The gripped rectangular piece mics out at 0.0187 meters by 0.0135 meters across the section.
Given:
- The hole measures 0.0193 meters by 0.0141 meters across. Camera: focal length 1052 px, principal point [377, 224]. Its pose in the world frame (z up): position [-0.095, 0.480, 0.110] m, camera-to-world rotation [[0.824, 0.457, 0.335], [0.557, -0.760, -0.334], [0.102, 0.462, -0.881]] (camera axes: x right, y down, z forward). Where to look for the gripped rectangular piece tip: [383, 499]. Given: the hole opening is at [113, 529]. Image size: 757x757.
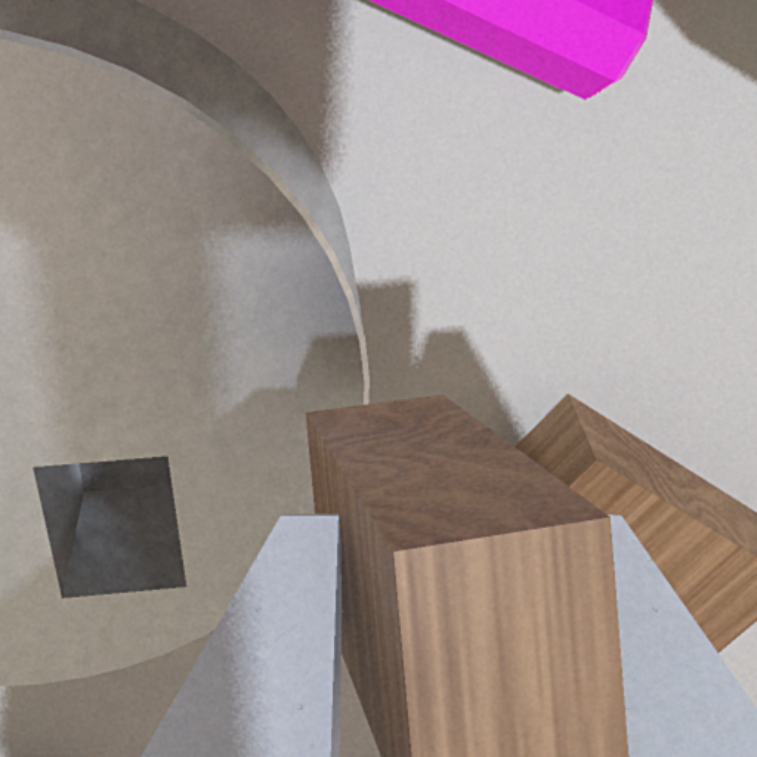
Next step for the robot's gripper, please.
Swing the gripped rectangular piece's tail end 4 degrees left and 26 degrees away from the camera, pivoting on its tip. Move the gripped rectangular piece 27.5 mm left and 15.6 mm away from the camera. Then push it straight in.

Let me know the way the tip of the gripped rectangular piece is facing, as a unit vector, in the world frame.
[0.15, -0.41, -0.90]

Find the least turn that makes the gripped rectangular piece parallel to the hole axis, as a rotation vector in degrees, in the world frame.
[25, 9, 0]

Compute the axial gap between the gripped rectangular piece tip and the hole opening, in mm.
12.9

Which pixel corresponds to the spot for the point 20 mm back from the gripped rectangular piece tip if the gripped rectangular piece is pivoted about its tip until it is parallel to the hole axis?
[410, 673]

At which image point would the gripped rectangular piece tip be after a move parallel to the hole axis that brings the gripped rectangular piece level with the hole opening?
[370, 415]
